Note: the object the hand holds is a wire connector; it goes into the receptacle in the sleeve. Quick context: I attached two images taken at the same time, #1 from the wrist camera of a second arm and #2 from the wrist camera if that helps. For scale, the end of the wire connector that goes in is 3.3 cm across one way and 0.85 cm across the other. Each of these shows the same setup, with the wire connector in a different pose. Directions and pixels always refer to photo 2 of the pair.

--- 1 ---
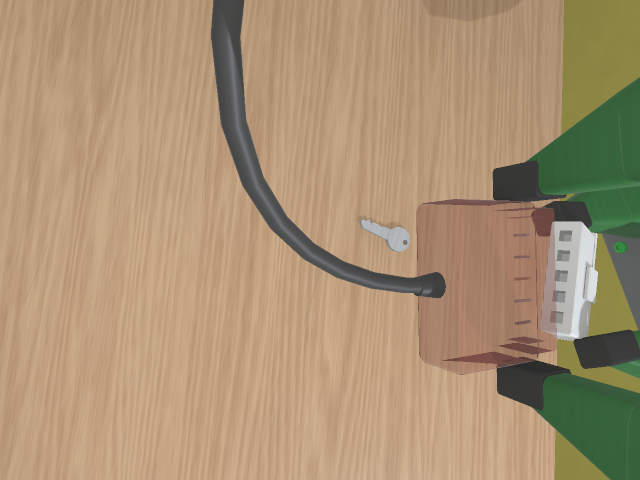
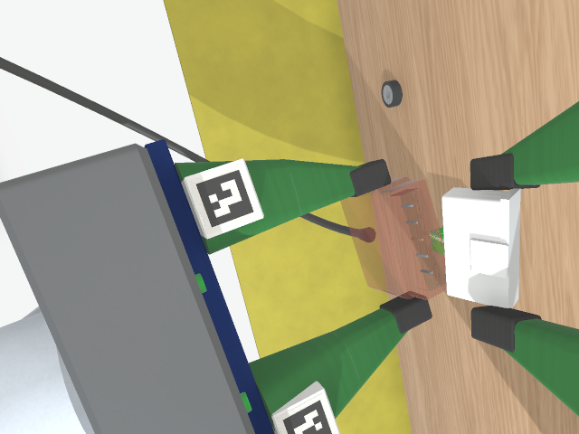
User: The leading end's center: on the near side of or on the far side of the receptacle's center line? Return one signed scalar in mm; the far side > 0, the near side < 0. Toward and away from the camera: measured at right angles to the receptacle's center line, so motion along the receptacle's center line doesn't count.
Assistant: 0

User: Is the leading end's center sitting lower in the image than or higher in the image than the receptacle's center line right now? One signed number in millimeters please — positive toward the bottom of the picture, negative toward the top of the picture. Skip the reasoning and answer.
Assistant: 0

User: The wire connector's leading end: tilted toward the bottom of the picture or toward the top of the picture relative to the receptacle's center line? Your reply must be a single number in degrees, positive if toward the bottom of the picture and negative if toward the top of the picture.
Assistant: -4

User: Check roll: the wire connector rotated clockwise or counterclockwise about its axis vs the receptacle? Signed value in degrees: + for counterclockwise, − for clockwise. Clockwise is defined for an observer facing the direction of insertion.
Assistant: 0
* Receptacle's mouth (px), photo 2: [425, 239]
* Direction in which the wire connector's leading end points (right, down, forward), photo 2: [-0.71, -0.12, 0.69]

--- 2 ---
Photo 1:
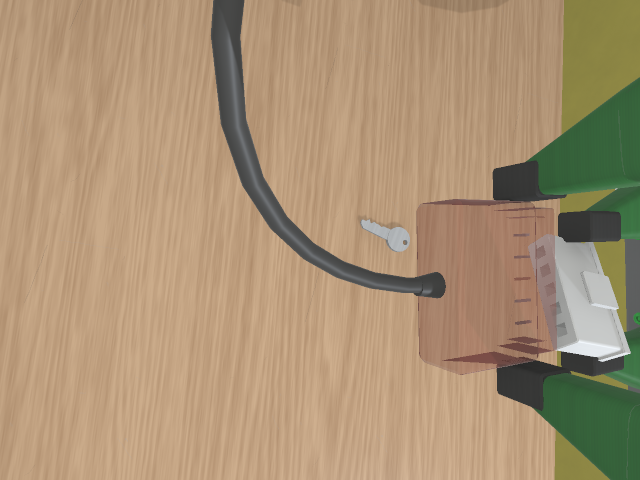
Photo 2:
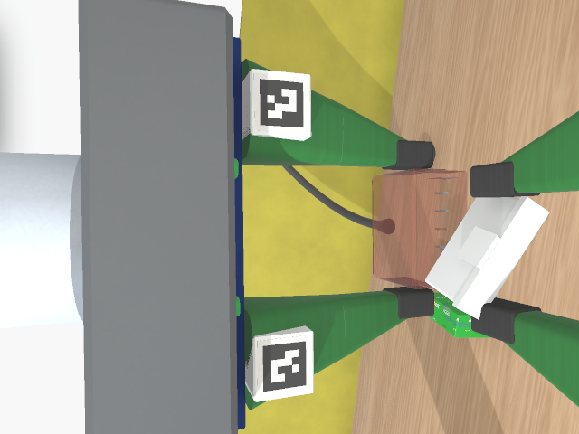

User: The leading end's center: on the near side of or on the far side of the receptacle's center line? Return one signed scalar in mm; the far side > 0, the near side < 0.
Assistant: -1

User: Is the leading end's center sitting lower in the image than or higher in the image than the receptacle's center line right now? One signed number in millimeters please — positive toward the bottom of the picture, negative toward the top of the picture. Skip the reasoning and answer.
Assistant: 4

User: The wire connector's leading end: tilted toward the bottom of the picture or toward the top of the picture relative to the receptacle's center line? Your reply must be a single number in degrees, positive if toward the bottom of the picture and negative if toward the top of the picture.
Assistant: -13

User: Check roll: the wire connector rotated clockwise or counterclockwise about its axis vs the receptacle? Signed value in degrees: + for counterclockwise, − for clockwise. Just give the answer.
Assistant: -27
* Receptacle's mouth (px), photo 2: [450, 229]
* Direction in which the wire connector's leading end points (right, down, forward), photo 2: [-0.21, -0.23, 0.95]
